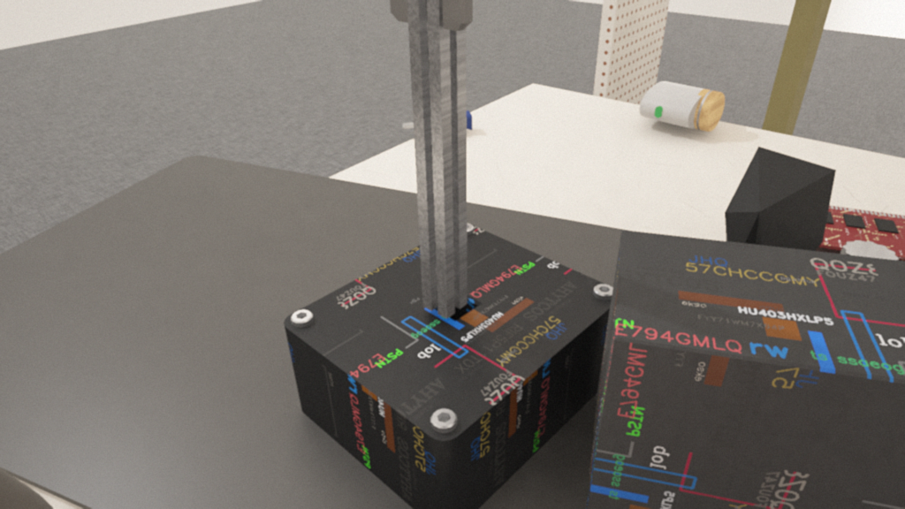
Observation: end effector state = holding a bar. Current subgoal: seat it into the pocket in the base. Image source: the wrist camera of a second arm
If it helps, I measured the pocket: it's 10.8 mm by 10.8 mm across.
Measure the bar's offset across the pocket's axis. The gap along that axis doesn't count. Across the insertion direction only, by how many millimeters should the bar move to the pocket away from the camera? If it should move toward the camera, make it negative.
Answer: +3.1 mm
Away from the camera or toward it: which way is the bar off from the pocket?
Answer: toward
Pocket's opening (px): (454, 304)
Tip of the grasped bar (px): (445, 304)
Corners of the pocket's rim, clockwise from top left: (431, 304), (454, 290), (478, 303), (455, 318)
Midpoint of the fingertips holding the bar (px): (430, 24)
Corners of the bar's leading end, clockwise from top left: (422, 306), (443, 292), (467, 303), (447, 318)
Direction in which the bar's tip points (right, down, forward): [0.02, 0.85, 0.53]
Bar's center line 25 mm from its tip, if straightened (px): (443, 237)
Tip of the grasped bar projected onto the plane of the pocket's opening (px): (445, 310)
